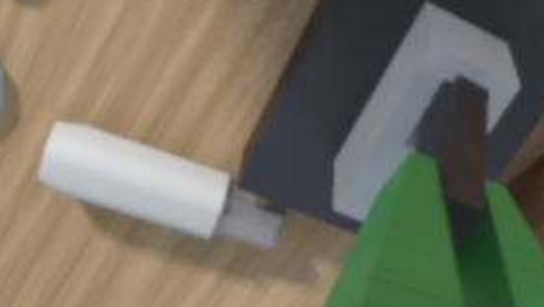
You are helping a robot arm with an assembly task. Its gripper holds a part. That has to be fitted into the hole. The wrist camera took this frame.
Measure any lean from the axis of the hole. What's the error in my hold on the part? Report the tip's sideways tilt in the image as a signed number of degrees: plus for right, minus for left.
8°

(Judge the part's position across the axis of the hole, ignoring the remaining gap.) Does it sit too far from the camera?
No.

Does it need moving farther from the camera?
Yes.

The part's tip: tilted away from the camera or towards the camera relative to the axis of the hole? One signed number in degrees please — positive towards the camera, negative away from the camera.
-3

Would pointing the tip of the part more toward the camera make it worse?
No

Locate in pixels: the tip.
(452, 113)

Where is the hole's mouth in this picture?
(440, 121)

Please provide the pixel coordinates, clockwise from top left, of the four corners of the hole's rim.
(445, 81), (476, 96), (435, 159), (404, 146)

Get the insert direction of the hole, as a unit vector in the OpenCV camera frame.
[-0.08, -0.66, 0.75]

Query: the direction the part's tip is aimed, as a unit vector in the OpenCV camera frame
[0.06, -0.64, 0.77]

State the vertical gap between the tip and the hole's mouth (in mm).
2.5 mm

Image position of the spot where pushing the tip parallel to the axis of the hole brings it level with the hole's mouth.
(451, 107)

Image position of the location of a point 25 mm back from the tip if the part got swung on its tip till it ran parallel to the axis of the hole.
(465, 188)

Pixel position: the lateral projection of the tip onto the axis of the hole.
(441, 128)

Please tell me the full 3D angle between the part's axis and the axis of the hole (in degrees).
9°
